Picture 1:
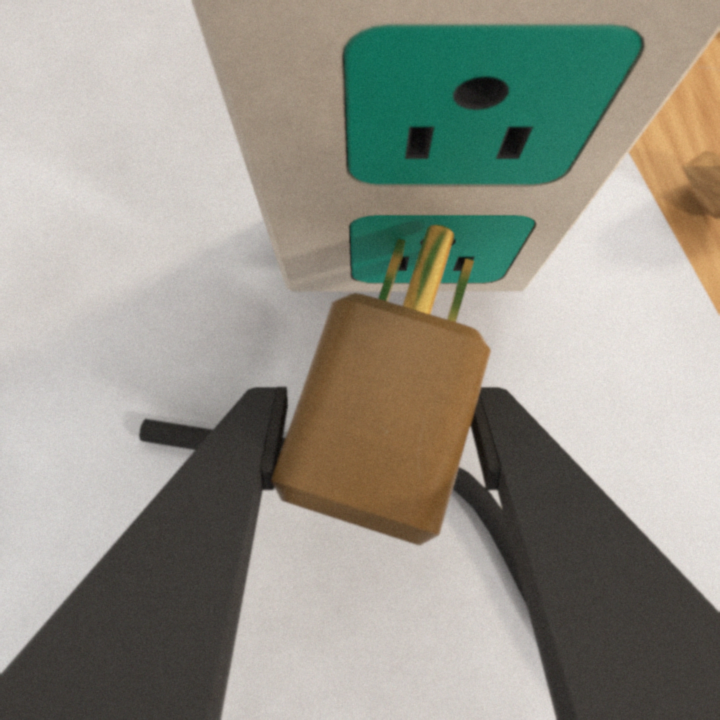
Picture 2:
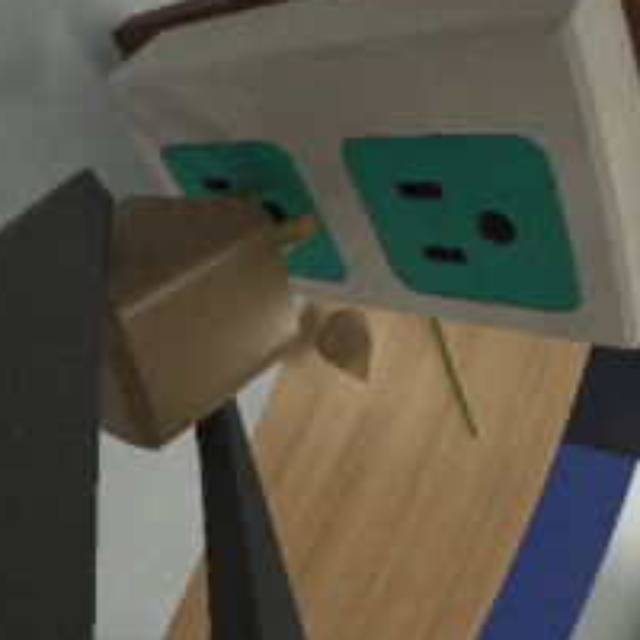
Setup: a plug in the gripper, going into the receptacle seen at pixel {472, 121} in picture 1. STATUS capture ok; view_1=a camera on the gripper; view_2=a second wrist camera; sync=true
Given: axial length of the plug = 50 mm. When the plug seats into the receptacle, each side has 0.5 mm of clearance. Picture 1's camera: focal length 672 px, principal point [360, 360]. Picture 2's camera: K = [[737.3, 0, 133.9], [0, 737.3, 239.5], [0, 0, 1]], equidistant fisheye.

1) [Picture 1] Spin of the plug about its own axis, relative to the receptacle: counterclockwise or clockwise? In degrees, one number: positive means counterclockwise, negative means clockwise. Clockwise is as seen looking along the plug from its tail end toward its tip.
0
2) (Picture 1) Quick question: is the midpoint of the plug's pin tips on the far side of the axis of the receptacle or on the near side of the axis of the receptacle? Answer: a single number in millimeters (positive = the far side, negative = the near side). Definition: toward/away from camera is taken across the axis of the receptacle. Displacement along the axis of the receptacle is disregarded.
+34.0
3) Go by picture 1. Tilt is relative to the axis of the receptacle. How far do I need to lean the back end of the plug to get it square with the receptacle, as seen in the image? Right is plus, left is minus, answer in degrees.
17°
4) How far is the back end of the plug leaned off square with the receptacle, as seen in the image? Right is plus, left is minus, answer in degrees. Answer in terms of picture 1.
-17°
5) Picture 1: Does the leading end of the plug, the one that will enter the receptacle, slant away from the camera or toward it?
away
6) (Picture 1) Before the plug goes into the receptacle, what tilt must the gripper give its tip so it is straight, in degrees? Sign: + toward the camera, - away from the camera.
+3°
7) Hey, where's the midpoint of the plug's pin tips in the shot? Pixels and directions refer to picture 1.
[437, 243]
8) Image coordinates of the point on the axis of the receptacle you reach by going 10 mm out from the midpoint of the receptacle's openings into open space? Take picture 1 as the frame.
[475, 194]
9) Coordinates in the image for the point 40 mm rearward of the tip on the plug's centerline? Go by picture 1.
[369, 462]
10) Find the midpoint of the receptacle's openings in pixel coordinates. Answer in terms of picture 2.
[460, 225]
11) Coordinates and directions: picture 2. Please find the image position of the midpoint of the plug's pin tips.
[283, 219]
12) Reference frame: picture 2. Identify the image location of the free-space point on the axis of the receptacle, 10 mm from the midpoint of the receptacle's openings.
[432, 272]
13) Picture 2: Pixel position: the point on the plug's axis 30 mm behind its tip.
[157, 296]
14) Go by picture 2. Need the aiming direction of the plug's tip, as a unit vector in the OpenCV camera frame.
[0.76, -0.40, 0.51]
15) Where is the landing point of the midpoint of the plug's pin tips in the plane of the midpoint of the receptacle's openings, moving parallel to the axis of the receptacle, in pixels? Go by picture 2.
[289, 212]
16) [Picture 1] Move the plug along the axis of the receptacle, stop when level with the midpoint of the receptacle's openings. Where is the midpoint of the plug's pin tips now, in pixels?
[437, 232]
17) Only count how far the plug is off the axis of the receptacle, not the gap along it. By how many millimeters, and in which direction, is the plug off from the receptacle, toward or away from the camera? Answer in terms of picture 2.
24.9 mm away from the camera
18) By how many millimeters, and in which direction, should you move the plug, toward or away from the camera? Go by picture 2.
24.9 mm toward the camera
